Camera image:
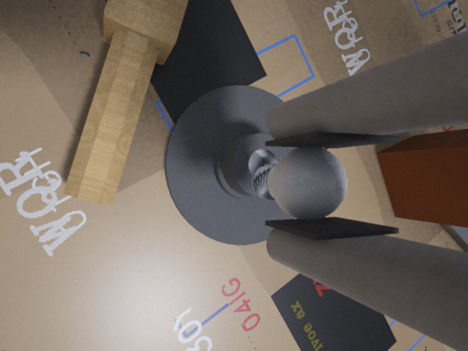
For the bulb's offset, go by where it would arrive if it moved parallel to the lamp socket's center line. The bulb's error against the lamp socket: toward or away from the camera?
Toward

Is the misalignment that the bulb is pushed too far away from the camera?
No

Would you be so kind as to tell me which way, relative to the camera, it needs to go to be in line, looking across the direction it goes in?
Away from the camera

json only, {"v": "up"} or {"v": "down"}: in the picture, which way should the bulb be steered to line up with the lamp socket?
{"v": "up"}
